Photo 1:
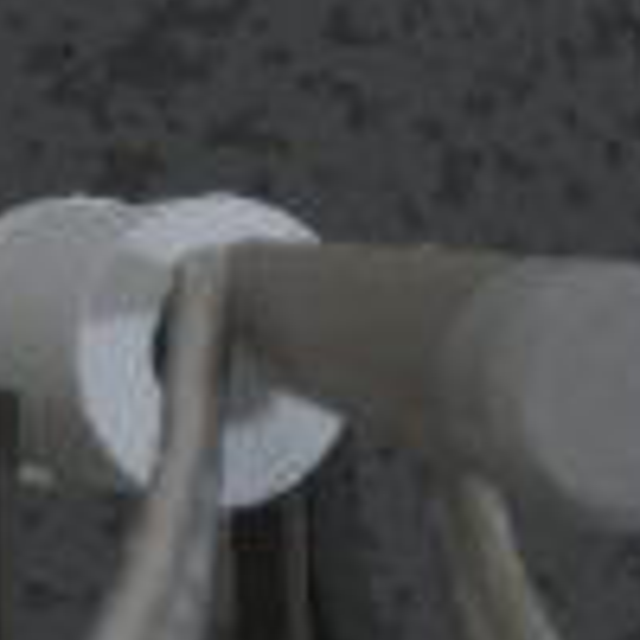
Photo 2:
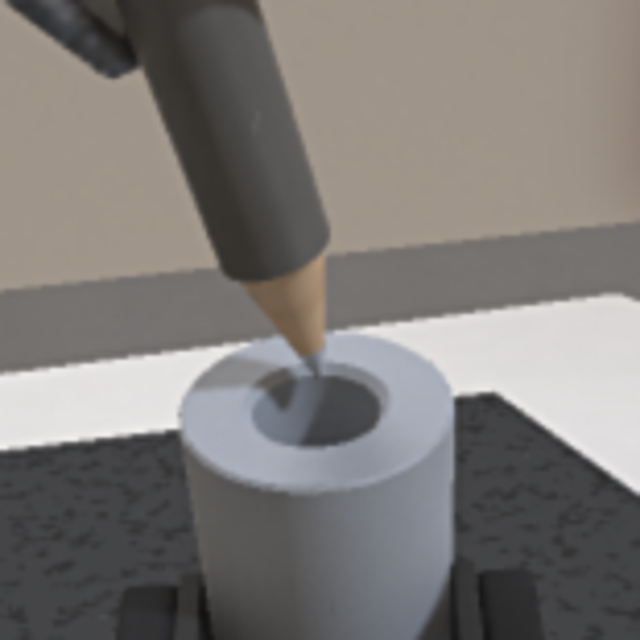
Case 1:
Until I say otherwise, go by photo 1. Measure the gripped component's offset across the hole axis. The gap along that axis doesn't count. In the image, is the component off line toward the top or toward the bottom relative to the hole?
Toward the top
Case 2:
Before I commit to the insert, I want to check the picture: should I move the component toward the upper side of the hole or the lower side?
Move it toward the lower side in the picture.
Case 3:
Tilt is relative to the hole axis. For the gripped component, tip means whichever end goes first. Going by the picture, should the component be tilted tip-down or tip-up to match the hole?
tip-down
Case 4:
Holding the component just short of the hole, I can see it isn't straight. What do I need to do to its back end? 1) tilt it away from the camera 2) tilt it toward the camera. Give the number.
1
